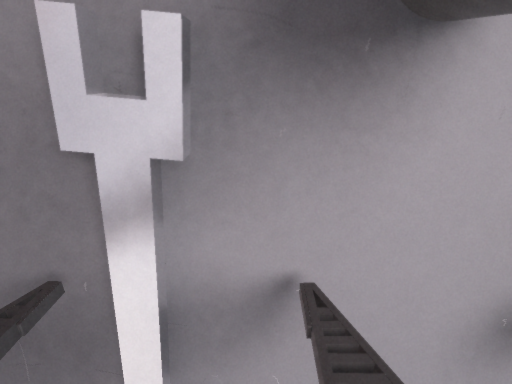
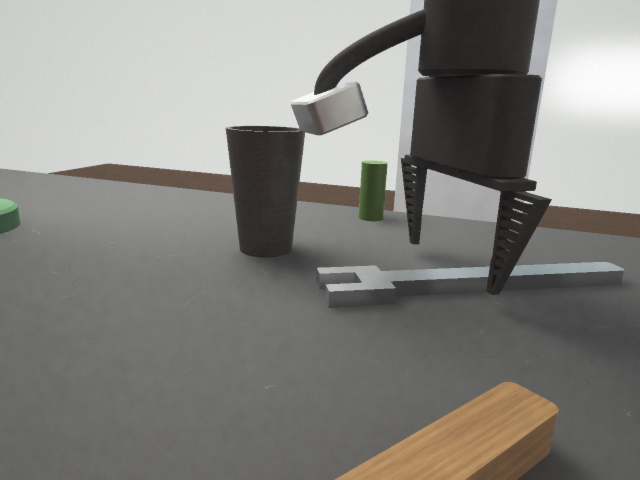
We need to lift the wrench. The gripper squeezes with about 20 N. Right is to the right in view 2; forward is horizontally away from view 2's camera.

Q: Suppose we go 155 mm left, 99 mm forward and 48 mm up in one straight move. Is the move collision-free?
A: No
